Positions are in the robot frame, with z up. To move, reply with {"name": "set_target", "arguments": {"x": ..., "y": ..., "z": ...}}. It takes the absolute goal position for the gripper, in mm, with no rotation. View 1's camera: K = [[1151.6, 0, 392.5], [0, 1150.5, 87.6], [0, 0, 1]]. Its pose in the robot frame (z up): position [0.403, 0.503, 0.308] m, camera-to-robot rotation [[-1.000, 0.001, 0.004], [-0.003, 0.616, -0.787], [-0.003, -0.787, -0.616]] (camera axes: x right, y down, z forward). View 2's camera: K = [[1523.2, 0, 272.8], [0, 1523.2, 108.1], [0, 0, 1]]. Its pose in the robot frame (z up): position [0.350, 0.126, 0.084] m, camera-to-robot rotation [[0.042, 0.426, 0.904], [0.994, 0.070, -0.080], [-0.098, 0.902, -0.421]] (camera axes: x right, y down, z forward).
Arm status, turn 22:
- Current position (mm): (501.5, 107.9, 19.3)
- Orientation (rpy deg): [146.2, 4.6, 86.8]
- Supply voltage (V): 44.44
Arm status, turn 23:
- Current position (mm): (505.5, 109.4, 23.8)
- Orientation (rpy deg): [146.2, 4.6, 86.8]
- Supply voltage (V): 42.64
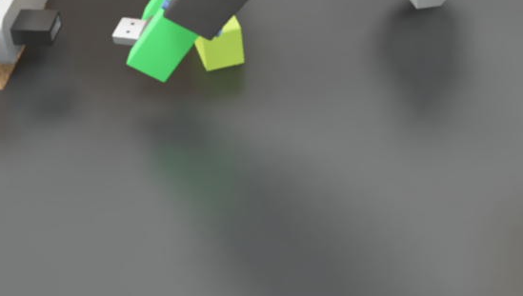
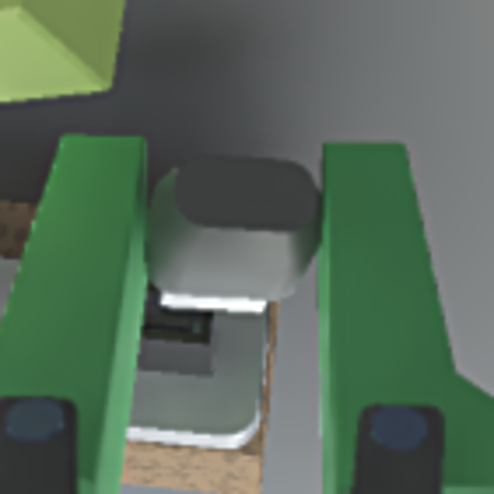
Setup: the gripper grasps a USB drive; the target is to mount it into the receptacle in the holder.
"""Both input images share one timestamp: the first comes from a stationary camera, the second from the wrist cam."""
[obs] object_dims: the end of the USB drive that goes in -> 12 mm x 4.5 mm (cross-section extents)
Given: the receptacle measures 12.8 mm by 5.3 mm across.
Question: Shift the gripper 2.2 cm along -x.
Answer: {"name": "set_target", "arguments": {"x": 483.5, "y": 109.4, "z": 23.8}}
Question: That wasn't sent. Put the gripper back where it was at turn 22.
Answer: {"name": "set_target", "arguments": {"x": 501.5, "y": 107.9, "z": 19.3}}
